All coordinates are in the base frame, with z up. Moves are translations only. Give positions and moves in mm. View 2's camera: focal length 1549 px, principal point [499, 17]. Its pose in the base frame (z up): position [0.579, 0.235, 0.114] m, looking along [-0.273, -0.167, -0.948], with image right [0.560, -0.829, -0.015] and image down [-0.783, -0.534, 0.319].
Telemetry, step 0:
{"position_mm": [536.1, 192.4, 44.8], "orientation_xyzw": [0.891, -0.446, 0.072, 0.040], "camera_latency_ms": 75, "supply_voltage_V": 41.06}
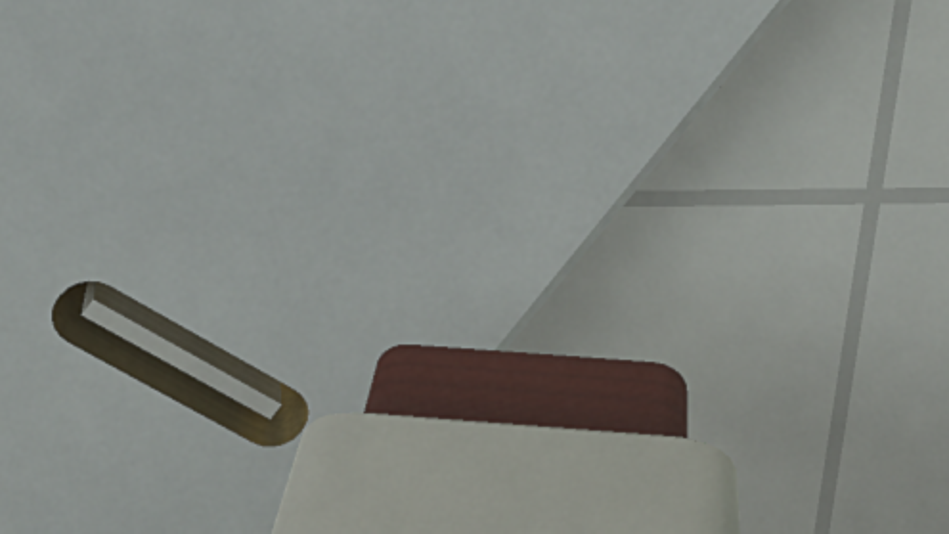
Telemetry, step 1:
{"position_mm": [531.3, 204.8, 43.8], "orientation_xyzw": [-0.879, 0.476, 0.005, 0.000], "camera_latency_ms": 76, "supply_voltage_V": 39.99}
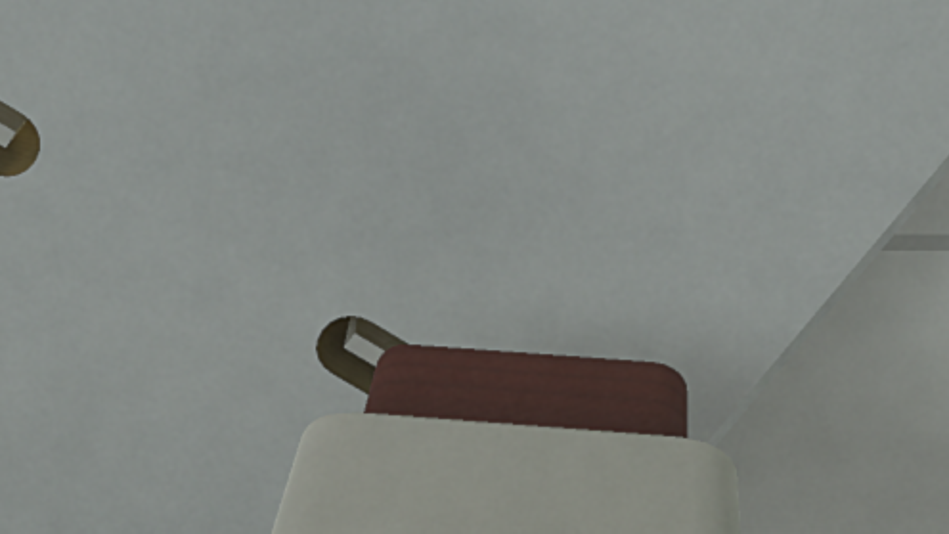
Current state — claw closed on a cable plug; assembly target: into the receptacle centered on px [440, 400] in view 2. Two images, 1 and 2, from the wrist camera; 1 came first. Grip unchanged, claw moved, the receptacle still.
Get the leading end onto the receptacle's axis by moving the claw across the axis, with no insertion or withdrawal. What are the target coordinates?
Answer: [519.5, 205.0, 43.8]
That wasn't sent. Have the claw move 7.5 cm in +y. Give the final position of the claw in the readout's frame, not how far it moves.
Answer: [531.3, 279.8, 43.8]
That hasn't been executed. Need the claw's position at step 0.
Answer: [536.1, 192.4, 44.8]
